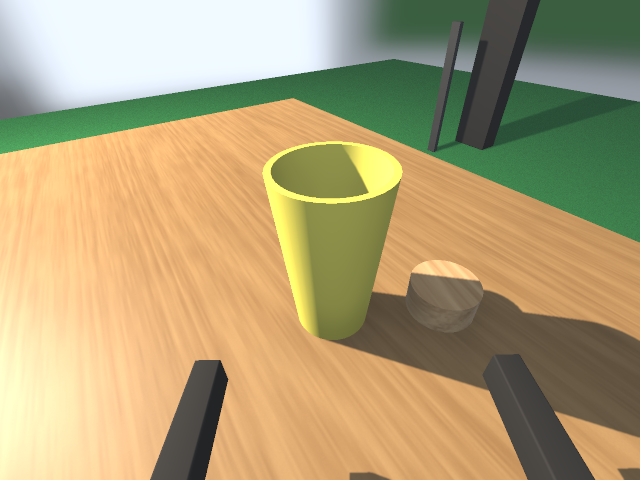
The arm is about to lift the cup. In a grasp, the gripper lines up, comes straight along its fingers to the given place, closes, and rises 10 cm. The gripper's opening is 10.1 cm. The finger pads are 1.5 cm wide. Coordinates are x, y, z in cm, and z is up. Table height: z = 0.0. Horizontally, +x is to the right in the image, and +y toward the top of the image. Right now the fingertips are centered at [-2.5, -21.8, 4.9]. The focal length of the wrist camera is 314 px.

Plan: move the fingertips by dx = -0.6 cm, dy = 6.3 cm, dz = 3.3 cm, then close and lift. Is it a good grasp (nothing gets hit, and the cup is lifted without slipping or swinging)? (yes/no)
yes

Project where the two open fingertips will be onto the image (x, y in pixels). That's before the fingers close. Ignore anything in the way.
[228, 209] and [440, 204]

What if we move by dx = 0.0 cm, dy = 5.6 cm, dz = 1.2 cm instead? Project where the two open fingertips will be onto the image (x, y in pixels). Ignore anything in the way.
[246, 253] and [448, 248]

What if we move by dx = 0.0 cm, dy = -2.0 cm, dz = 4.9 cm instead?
[162, 343] and [587, 335]
